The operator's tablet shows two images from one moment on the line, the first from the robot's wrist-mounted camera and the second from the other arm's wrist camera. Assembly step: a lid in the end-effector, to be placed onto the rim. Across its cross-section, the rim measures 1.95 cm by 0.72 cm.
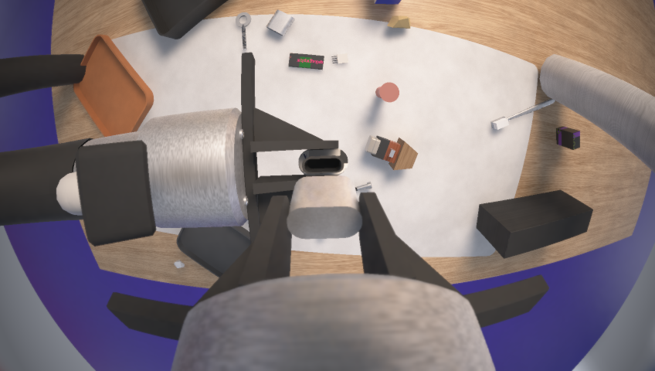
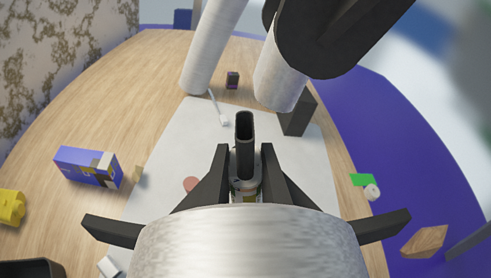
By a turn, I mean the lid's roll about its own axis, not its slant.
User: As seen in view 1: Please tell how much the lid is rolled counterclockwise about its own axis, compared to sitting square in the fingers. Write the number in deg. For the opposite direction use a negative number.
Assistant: +0.1
